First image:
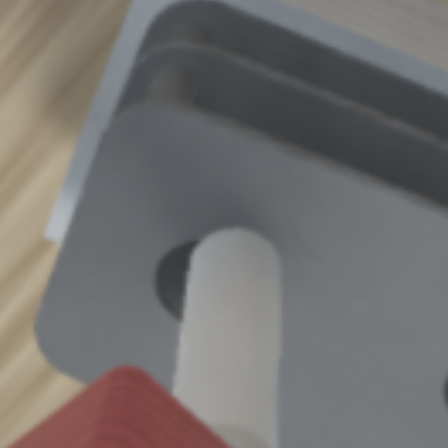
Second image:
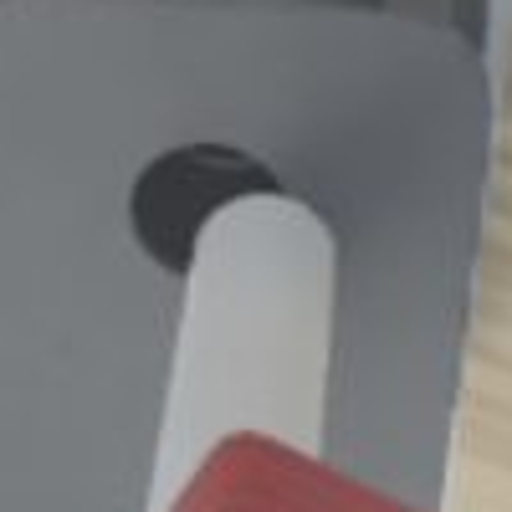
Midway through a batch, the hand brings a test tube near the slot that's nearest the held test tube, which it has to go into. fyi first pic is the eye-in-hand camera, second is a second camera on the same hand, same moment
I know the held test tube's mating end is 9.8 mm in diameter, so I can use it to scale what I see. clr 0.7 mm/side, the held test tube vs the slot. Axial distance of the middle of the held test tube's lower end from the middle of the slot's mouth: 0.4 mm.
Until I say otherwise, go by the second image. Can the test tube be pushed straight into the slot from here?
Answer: Not yet. Tilt the test tube's rear end 3° to the near side, pivoting on its tip. Move the test tube 4 mm left and 2 mm to the near side. Then slide it straight in.
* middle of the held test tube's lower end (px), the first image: x=236, y=263
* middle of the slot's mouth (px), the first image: x=205, y=285
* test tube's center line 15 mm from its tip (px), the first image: x=229, y=347
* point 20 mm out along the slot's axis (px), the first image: x=182, y=397
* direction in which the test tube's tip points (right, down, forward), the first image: [-0.09, -0.60, 0.80]
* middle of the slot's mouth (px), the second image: x=208, y=214
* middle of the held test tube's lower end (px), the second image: x=267, y=247
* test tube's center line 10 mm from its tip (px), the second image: x=254, y=335
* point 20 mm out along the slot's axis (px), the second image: x=177, y=384
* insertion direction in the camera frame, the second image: [-0.05, -0.60, 0.80]
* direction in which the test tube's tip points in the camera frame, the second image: [-0.03, -0.64, 0.77]
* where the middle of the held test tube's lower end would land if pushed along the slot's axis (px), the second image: x=267, y=244
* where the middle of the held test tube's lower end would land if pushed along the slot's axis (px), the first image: x=236, y=261
